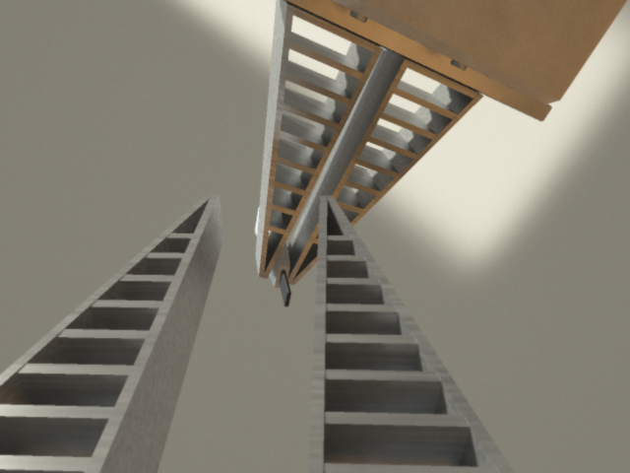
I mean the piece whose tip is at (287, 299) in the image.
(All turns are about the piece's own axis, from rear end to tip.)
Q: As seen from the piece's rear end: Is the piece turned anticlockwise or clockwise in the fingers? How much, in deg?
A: 12.9° clockwise
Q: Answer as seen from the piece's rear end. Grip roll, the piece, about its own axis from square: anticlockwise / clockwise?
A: clockwise
